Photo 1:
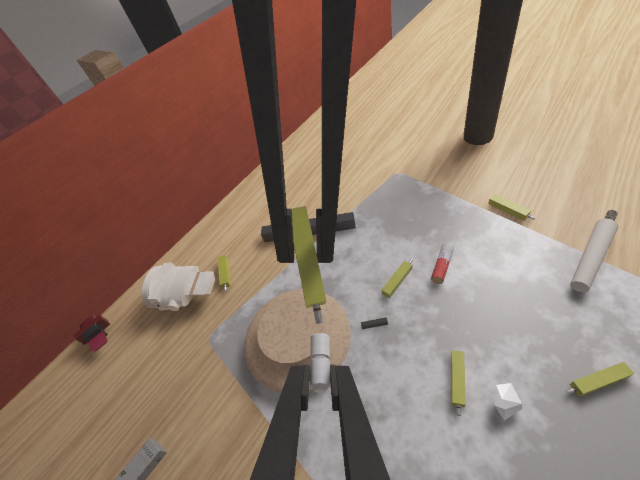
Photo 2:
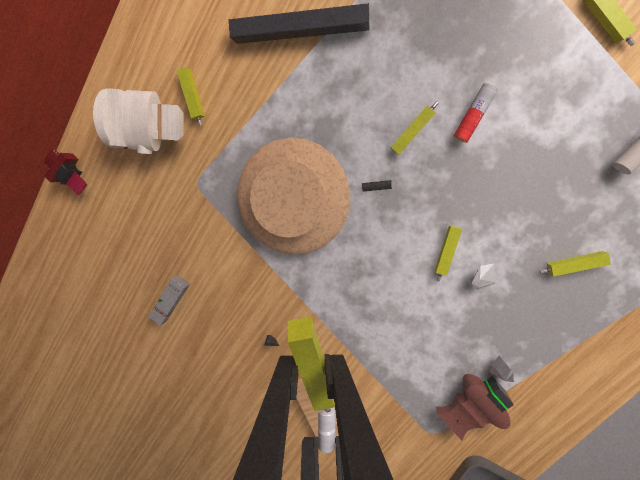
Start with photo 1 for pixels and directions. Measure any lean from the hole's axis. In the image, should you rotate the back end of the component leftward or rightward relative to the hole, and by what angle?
Rightward, 12.0°
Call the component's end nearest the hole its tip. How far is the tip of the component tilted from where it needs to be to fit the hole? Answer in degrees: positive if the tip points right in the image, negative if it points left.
+12.0°
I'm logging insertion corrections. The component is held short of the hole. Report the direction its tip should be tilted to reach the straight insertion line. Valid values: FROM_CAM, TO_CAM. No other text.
TO_CAM
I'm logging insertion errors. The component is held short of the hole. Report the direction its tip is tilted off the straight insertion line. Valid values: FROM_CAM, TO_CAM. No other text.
FROM_CAM
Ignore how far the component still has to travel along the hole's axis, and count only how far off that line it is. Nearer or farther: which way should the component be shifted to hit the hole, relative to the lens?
Farther
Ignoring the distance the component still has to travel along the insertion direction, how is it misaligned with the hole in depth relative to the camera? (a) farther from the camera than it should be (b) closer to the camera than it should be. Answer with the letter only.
b
